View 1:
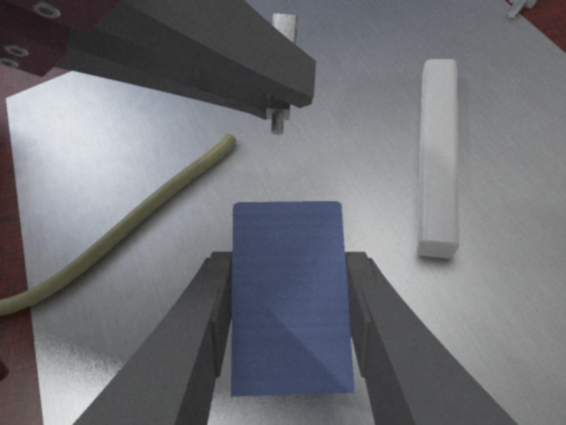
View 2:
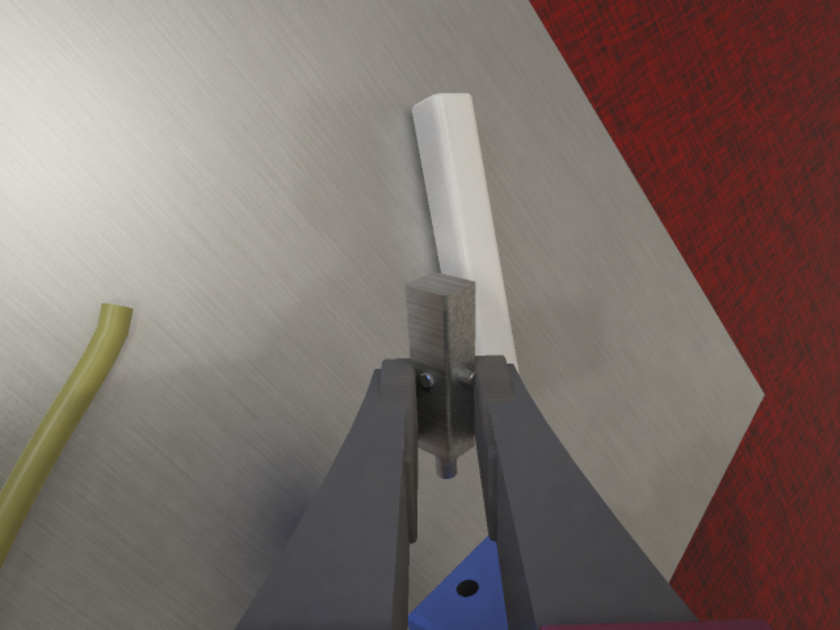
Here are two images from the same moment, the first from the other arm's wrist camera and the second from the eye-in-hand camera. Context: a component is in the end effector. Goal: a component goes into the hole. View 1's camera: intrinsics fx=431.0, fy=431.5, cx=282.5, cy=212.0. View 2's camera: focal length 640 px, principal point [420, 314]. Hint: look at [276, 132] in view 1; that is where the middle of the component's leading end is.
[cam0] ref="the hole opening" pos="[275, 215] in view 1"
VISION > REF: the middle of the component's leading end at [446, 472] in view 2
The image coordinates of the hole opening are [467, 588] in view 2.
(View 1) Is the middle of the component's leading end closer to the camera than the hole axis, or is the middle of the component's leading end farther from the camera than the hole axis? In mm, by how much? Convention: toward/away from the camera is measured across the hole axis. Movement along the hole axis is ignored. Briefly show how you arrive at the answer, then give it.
View 1: tip at [276, 132], hole at [275, 215]
View 2: tip at [446, 472], hole at [467, 588]
Let g be the gap along the axis, d the offset away from view 1's camera, and s the offset to the right in view 1
s ≈ 0.9 mm
In view 1 it looks 24.2 mm out along the axis: 0.96 g - 0.29 d = 24.2
In view 2 it looks 18.7 mm out along the axis: 0.74 g + 0.52 d + 0.43 s = 18.7
Solving: g = 25.1 mm, d = -0.5 mm
Answer: 0.5 mm closer
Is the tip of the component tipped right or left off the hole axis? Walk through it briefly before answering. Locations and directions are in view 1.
Tip at [276, 132]
30 mm back along its center line: [283, 37]
If it were straight, that would be at [274, 46]
The difference has a component of 8.9 px right
At about 3.25 px/mm, that's 8.9 / 3.25 = 2.7 mm
Its back end leans asin(2.7 / 30) = 5° that way, so its tip points left
Answer: left
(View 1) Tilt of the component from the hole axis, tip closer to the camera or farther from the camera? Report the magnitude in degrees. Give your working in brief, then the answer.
Tip at [276, 132]
30 mm back along its center line: [283, 37]
If it were straight, that would be at [274, 46]
The difference has a component of 9.5 px closer to the camera
At about 2.2 px/mm, that's 9.5 / 2.2 = 4.3 mm
Its back end leans asin(4.3 / 30) = 8° that way, so its tip points farther from the camera
Answer: 8° farther
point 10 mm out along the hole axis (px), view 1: [274, 181]
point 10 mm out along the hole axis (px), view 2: [457, 545]
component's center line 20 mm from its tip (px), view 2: [442, 369]
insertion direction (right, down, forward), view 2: [0.21, 0.92, 0.33]
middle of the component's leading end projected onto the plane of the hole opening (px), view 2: [472, 586]
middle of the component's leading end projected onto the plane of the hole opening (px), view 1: [278, 215]
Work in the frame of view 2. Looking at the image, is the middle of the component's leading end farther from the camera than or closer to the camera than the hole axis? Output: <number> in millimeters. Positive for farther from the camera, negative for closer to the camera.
0.2
